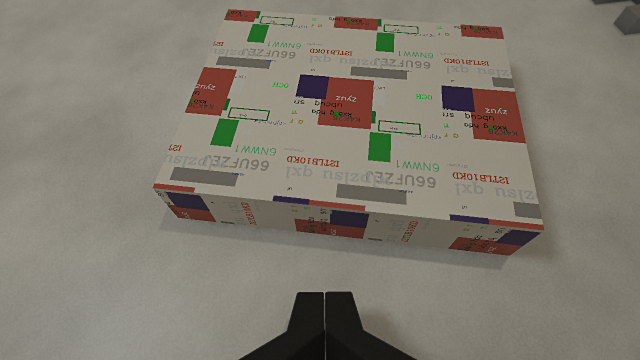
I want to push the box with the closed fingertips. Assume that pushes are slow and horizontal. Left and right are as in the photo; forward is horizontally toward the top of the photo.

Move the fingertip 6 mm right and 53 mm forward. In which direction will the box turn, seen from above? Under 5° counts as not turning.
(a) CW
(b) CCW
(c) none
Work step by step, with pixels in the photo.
The push goes from (324, 307) to (339, 171).
In the photo, it goes mostly up.
The center of mass is at (350, 116). Projected to the push's height, it's at (350, 111).
The push's line passes through the center of mass.
Pushing up, through the center of mass, slides it with almost no turn.
Answer: c
